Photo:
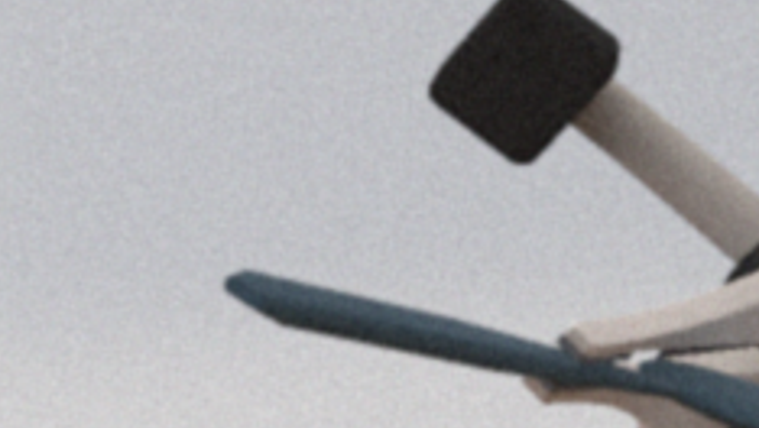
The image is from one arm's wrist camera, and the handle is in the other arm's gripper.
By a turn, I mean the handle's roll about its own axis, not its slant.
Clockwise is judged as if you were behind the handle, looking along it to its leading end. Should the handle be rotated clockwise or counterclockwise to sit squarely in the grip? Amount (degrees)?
17° counterclockwise

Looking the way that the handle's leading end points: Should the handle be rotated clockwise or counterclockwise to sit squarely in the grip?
Counterclockwise

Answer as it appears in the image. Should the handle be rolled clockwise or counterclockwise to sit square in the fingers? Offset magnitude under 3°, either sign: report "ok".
Clockwise
